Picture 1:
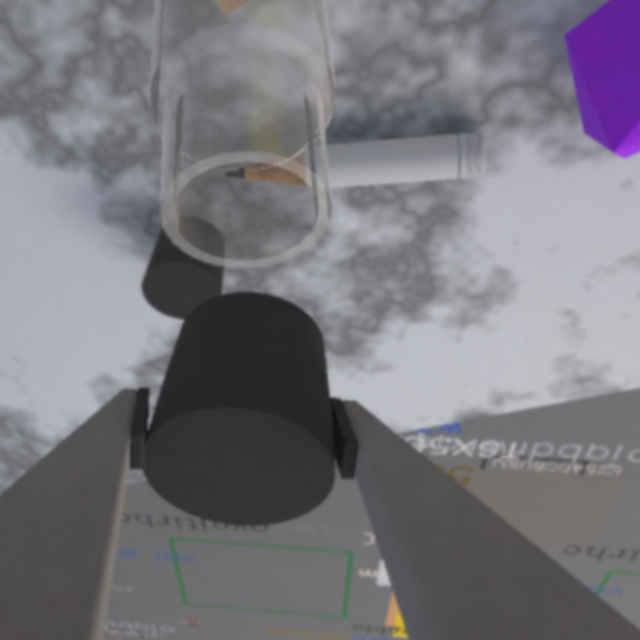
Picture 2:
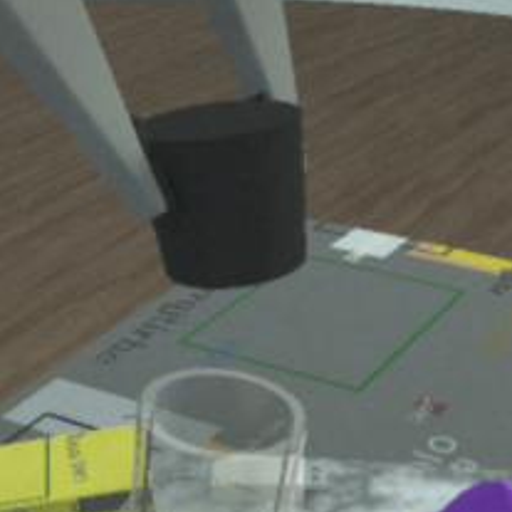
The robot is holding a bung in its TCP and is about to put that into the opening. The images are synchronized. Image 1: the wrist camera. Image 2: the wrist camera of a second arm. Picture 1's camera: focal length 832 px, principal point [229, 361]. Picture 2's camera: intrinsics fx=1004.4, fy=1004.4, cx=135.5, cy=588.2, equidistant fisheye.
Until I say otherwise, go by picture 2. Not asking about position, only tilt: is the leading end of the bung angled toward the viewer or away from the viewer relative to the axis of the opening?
toward
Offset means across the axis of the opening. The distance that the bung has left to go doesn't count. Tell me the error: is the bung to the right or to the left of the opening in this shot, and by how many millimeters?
To the left, 1.1 millimeters
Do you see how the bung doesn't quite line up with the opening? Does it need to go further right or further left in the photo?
It needs to go further right.
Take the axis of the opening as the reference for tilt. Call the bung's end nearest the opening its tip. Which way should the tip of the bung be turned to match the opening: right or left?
Left
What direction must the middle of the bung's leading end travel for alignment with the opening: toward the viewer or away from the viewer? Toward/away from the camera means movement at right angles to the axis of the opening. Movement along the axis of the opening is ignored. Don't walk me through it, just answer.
toward
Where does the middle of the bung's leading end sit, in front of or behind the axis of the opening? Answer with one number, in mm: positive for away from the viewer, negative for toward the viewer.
1.1
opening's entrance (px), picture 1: [245, 214]
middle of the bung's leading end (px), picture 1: [251, 346]
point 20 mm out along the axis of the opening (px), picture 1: [248, 291]
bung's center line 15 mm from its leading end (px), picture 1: [244, 406]
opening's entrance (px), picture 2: [222, 411]
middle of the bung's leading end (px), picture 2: [235, 262]
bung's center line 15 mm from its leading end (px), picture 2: [225, 190]
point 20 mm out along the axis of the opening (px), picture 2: [233, 328]
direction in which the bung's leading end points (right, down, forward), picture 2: [0.17, 0.77, 0.61]
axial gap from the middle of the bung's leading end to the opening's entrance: 34.1 mm
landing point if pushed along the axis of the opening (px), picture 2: [217, 407]
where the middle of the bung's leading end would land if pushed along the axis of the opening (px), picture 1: [247, 209]
